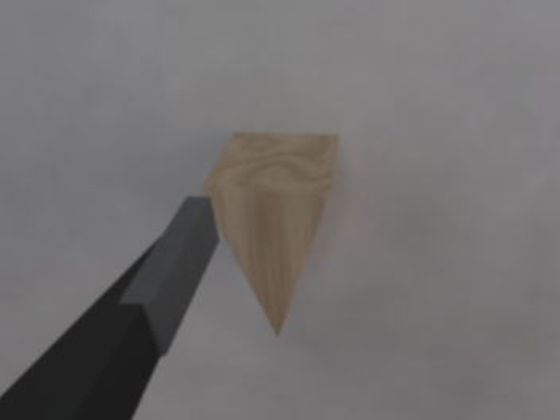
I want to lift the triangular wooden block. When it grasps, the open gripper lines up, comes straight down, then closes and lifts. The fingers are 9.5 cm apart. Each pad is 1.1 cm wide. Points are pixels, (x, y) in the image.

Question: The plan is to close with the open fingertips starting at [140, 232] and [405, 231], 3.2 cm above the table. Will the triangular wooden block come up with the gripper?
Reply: Yes.
